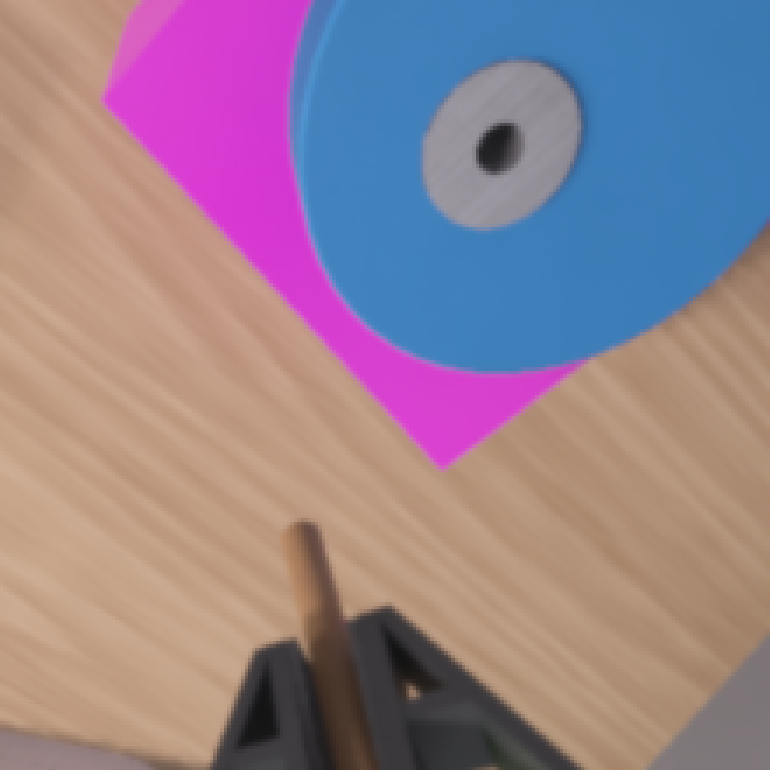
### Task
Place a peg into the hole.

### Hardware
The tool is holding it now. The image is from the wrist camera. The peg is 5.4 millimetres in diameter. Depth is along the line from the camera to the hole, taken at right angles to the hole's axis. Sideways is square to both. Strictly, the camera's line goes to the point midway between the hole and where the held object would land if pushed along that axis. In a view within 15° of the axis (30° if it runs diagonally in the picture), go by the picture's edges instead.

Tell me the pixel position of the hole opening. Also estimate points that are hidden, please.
(500,148)
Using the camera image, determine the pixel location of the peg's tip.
(300,536)
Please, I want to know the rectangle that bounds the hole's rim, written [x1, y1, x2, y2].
[475, 122, 525, 174]
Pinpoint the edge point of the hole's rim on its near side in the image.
(494,125)
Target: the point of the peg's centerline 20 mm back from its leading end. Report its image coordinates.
(329,644)
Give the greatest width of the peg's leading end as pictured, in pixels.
42
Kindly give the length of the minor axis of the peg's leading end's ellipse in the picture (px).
30
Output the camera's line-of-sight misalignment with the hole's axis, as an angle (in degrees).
19
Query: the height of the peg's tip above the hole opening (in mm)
37.8
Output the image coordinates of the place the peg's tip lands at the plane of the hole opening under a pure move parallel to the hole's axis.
(284,410)
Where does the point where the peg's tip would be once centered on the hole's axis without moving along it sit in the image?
(573,240)
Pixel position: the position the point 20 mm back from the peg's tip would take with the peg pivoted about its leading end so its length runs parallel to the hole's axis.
(312,626)
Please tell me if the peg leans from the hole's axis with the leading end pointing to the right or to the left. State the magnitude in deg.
2 degrees left
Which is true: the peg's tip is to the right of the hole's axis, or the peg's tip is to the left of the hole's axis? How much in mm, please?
38.9 mm left
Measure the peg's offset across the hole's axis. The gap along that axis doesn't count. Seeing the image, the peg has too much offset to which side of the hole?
The left
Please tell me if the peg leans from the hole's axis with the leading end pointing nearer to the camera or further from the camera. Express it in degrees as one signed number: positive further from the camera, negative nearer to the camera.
-10
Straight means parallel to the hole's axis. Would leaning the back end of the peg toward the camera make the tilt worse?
No
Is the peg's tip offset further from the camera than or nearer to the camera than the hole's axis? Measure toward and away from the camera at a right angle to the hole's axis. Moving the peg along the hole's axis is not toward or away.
Further
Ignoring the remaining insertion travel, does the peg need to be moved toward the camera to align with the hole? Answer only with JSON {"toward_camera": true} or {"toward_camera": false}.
{"toward_camera": true}
